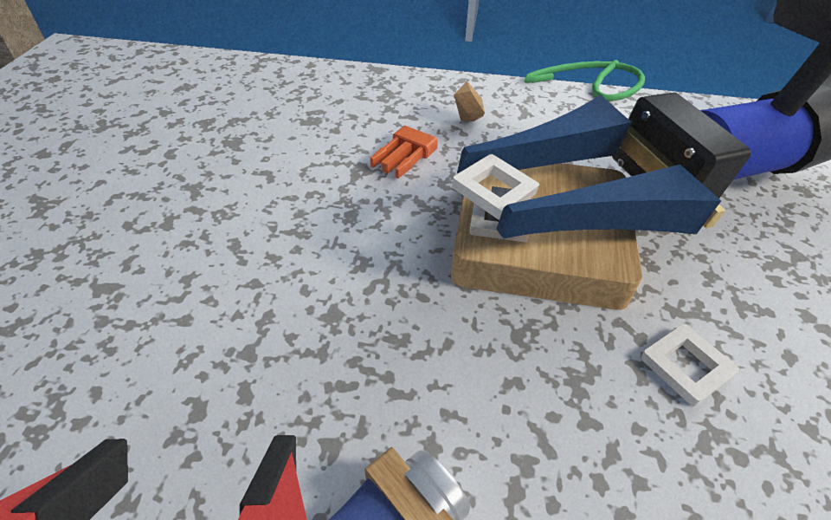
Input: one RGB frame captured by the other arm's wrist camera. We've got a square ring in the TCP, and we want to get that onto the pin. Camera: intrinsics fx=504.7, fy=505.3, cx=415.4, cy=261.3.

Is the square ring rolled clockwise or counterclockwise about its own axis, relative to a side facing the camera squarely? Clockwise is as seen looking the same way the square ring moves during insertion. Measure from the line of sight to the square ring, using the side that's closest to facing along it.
Clockwise
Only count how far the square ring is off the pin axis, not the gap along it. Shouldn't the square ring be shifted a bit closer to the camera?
No
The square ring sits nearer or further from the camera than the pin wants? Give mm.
Nearer, 11.7 mm.
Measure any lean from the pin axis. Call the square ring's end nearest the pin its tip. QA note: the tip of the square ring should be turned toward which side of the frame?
Right
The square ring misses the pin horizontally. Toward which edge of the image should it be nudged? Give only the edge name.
right
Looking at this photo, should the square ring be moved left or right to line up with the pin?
It should be moved right.
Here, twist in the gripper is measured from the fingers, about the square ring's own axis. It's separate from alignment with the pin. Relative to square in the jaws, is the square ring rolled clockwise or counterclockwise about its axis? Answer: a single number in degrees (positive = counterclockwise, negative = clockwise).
24
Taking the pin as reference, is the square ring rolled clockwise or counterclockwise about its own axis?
Clockwise
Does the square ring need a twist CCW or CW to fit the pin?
It needs a 34° twist CCW.
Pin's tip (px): [504, 196]
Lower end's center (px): [493, 190]
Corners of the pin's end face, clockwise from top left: [491, 186], [518, 189], [517, 206], [489, 203]
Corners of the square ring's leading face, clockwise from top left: [450, 187], [488, 163], [536, 193], [499, 221]
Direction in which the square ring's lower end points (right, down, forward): [-0.12, 0.66, 0.74]
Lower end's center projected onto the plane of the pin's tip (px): [490, 209]
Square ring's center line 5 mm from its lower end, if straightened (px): [495, 182]
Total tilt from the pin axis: 6°
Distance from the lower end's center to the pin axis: 13.0 mm
